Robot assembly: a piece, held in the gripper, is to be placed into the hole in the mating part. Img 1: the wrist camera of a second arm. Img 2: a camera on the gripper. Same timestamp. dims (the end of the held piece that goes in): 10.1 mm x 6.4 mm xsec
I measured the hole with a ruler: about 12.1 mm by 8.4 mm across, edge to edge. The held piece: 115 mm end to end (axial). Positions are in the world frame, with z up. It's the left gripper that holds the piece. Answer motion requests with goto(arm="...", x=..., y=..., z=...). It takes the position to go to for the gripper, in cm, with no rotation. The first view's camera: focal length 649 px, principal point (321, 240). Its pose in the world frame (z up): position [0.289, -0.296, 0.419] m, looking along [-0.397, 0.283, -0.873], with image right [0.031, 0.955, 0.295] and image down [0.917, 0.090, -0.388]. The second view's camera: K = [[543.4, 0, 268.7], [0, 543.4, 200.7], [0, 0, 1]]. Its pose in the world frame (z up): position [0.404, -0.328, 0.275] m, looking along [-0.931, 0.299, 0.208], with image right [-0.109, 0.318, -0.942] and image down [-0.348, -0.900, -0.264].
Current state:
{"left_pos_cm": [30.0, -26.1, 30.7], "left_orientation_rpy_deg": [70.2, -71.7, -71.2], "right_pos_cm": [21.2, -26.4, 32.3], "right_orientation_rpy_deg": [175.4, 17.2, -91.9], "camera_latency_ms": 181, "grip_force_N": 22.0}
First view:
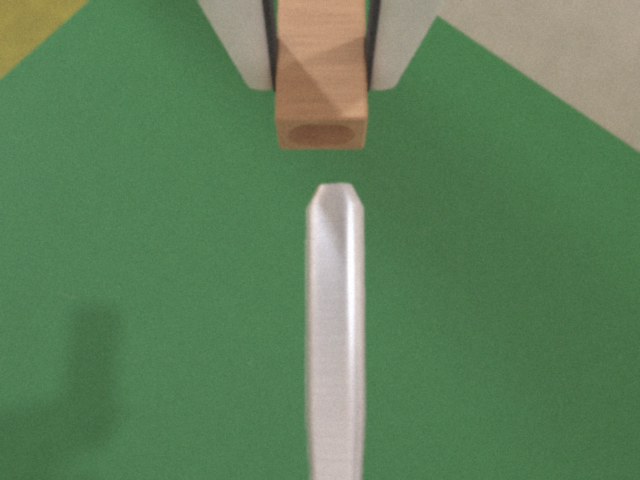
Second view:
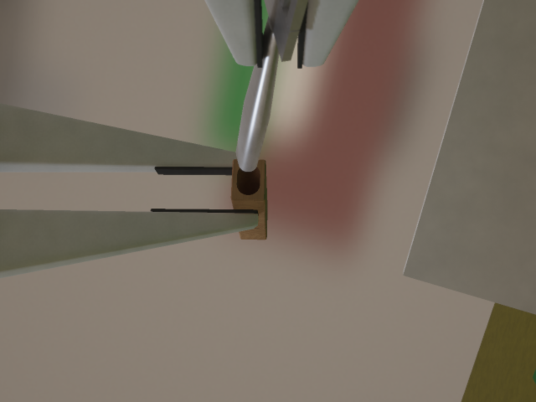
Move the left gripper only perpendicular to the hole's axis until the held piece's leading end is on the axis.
goto(arm="left", x=30.0, y=-26.3, z=30.6)
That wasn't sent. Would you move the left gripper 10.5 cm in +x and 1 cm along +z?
goto(arm="left", x=40.5, y=-26.1, z=31.7)
